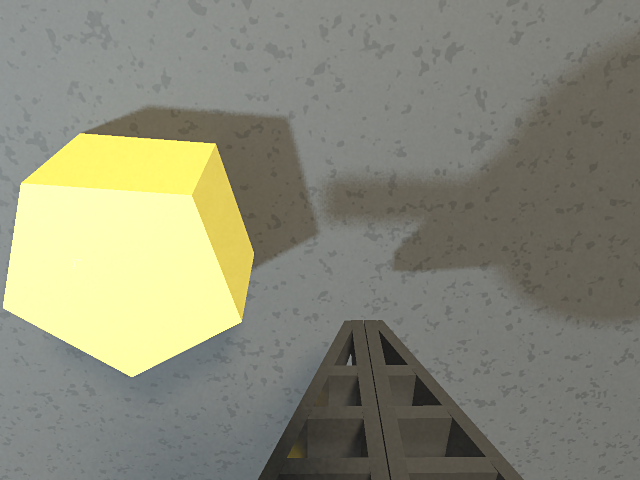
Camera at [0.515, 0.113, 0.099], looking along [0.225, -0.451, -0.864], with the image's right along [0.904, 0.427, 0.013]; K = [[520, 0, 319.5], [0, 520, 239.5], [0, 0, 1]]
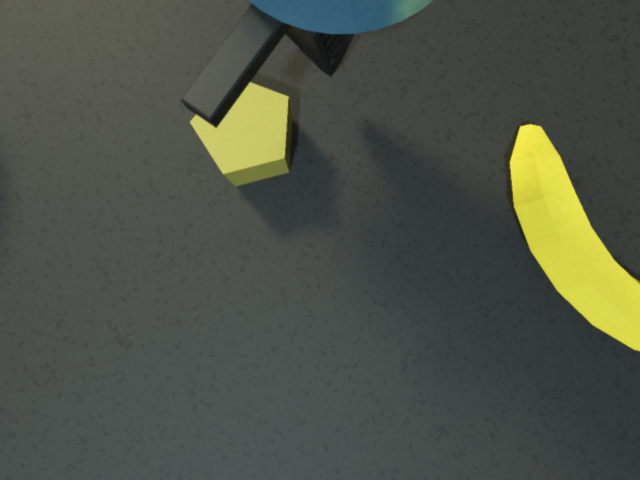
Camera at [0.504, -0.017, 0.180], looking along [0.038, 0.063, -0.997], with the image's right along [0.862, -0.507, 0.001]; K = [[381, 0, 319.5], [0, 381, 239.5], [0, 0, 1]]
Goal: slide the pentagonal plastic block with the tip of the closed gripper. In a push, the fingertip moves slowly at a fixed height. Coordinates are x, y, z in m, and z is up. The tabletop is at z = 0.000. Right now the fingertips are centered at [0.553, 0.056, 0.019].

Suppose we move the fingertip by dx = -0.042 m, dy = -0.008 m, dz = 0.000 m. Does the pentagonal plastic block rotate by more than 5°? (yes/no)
yes
